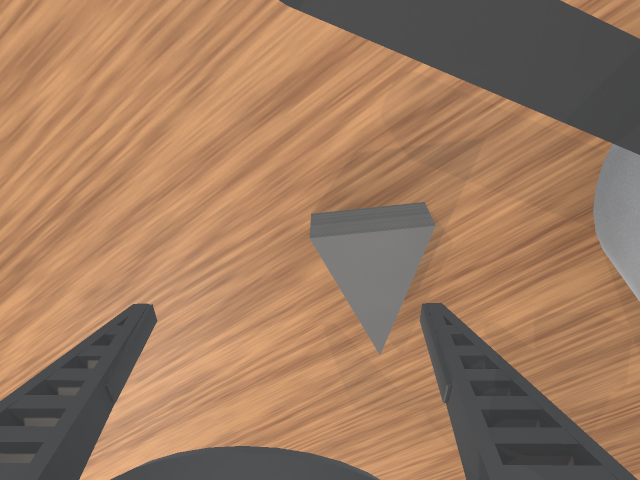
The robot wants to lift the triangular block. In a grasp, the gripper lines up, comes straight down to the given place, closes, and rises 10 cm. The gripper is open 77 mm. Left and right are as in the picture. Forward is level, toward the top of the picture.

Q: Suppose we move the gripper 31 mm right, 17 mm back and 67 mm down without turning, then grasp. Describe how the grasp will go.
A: It's held firmly, and lifts cleanly.

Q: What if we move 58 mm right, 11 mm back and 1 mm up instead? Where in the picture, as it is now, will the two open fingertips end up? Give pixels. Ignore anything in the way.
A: (354, 345) and (612, 345)

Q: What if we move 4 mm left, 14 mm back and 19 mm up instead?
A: (126, 396) and (412, 397)

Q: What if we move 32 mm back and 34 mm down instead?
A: (203, 316) and (394, 315)

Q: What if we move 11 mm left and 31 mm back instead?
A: (143, 382) and (376, 383)
